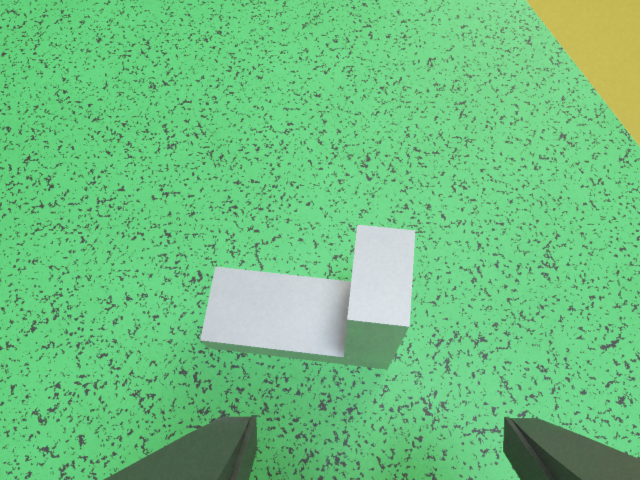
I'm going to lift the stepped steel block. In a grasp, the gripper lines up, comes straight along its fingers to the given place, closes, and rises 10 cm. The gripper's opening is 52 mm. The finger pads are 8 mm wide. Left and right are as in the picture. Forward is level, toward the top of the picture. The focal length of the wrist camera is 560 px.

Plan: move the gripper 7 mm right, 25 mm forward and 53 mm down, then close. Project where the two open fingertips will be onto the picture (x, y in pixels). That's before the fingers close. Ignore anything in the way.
[302, 360] and [467, 361]

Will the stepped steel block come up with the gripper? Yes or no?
No
